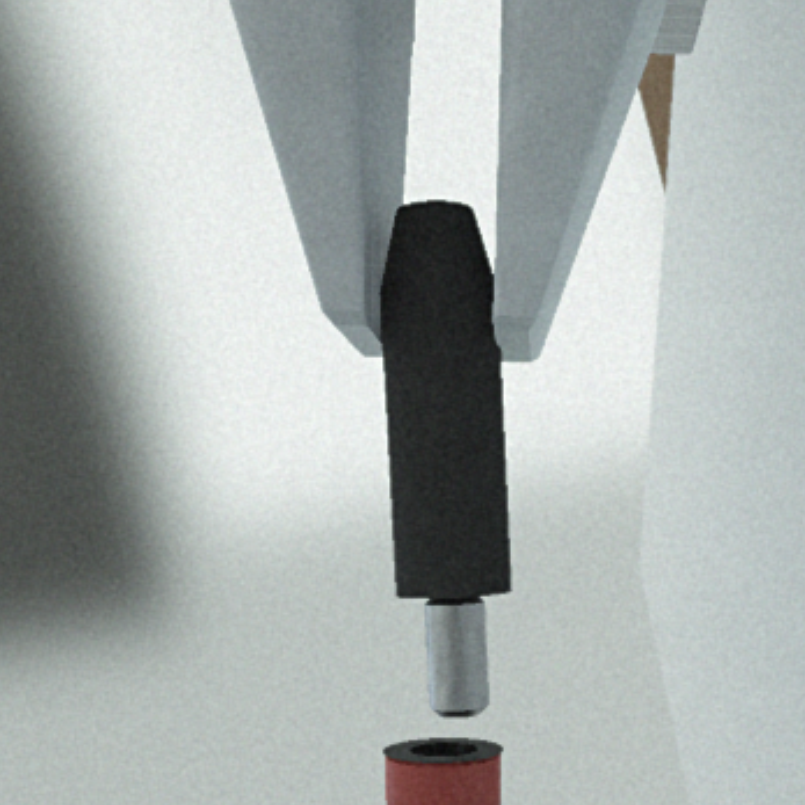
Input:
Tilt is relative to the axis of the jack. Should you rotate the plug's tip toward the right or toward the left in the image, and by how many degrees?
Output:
Toward the left, 2.4°

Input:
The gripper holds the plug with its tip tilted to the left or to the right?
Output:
The tip is tilted to the right.

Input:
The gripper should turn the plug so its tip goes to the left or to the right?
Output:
So the tip goes to the left.

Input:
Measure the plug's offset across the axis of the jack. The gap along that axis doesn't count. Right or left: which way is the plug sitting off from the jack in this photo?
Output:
right

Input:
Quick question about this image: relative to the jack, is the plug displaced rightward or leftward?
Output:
It's displaced rightward.

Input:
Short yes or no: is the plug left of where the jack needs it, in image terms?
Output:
No

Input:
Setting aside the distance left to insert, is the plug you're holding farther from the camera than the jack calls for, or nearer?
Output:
Farther
